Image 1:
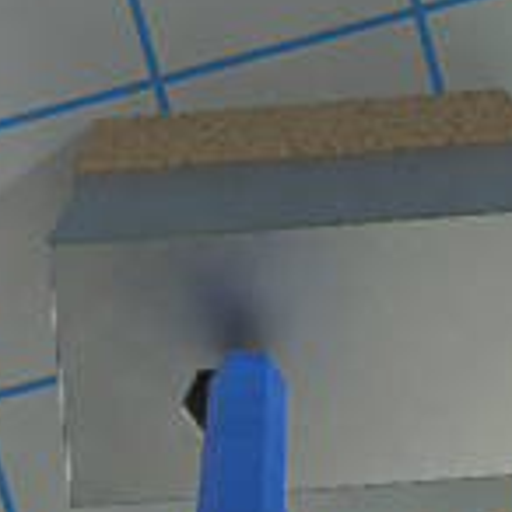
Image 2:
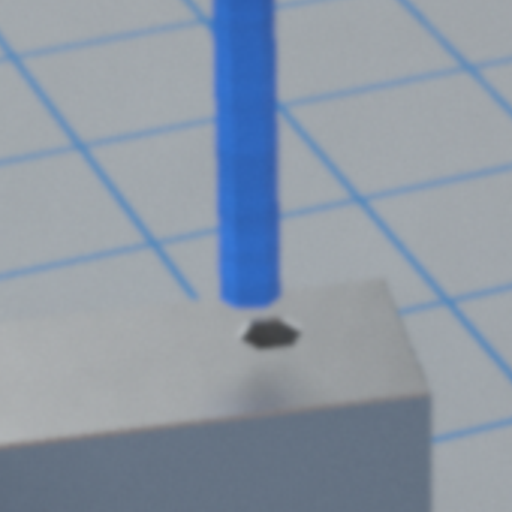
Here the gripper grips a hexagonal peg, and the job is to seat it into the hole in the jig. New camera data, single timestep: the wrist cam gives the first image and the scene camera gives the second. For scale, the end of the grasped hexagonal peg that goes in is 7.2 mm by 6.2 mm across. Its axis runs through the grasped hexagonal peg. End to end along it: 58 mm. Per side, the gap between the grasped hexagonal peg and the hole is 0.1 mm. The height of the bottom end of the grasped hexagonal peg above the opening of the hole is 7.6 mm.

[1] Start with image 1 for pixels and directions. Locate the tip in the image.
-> (247, 381)
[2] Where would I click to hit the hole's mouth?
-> (220, 403)
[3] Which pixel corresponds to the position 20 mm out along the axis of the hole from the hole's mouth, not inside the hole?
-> (218, 465)
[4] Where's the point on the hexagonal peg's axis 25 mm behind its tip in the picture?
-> (241, 499)
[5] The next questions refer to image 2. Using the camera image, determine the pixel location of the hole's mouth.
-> (270, 332)
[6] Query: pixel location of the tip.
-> (250, 298)
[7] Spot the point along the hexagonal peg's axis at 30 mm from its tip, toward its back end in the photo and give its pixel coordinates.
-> (245, 57)
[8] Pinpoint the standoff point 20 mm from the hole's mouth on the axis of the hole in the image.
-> (266, 186)
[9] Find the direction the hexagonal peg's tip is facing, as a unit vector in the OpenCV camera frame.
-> [-0.02, 0.92, 0.39]
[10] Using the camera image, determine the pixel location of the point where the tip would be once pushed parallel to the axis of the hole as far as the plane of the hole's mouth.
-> (252, 353)
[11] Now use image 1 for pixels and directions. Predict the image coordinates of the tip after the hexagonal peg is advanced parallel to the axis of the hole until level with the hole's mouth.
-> (247, 360)
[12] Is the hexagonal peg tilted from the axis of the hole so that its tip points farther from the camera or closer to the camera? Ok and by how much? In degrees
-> closer, 7.6 deg
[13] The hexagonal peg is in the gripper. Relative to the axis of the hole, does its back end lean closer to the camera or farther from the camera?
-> farther
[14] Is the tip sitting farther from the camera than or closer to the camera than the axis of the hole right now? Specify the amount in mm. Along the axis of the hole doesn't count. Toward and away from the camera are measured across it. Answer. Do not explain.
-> closer, 4 mm
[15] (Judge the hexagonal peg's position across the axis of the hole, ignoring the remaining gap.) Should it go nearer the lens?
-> No
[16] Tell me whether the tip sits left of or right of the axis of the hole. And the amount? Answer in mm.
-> right, 3 mm
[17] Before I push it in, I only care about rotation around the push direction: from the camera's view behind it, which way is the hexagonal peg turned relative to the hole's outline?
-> Clockwise
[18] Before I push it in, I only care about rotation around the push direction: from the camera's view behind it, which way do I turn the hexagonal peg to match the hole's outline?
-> Counterclockwise
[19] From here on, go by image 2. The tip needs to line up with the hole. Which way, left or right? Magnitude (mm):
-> right, 2 mm
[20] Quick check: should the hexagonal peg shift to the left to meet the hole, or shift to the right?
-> It should shift to the right.
